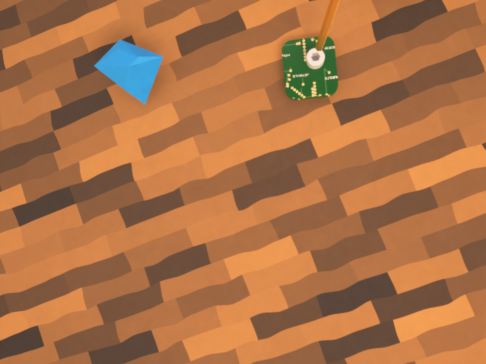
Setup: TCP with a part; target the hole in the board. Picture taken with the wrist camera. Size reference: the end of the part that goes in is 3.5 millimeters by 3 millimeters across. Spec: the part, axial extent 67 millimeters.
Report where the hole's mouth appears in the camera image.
(315, 56)
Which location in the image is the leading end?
(318, 48)
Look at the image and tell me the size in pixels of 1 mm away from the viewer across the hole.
2.2
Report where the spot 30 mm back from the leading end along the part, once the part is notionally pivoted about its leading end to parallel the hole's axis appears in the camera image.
(323, 17)
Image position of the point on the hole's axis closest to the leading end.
(316, 50)
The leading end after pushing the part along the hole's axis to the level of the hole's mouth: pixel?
(317, 54)
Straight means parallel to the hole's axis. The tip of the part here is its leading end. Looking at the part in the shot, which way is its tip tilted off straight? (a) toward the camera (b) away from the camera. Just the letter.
a
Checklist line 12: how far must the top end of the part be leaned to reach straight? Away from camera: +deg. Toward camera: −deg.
-10°
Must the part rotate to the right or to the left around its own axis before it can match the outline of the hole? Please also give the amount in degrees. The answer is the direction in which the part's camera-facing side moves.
Hard to tell from this view: somewhere between 15° left and 16° right. I'd look again from closer, or from another side.
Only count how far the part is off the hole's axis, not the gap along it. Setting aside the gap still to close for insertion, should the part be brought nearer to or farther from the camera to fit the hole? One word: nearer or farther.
nearer
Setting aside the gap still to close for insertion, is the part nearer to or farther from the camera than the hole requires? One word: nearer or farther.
farther
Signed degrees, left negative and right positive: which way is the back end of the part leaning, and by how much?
+6°
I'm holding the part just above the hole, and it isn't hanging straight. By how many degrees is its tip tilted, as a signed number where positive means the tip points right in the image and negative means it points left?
-6°
